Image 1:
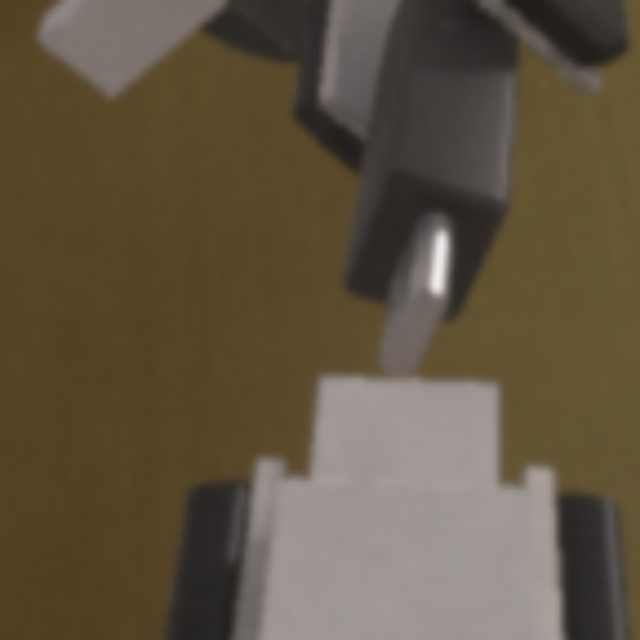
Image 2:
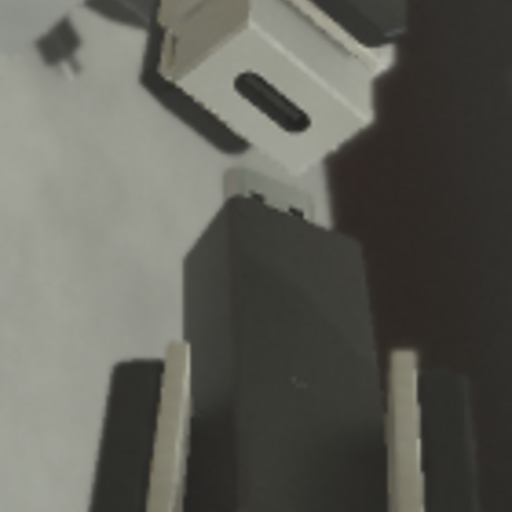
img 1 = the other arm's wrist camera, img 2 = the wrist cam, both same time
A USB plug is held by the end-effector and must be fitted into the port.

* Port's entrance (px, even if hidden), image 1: (405, 474)
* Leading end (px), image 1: (412, 336)
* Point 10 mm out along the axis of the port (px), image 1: (411, 345)
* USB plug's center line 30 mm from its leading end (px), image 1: (450, 31)
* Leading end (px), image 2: (267, 187)
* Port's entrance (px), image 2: (272, 103)
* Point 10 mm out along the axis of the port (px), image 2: (267, 181)
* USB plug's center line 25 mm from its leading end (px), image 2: (284, 444)
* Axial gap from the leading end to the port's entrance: 10.7 mm
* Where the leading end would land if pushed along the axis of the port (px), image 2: (272, 102)
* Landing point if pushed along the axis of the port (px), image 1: (407, 474)

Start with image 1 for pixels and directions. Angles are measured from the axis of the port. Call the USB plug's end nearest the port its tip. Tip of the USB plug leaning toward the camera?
No

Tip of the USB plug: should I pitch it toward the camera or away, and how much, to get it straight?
Toward, 3.7°

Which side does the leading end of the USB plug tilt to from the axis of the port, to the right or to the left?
Left

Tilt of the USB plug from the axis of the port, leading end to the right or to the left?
Left

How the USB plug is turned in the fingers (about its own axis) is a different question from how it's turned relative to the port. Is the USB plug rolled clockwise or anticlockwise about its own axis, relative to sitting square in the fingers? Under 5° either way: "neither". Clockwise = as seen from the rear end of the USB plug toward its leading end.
Clockwise

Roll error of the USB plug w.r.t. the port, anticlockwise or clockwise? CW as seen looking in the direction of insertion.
Anticlockwise
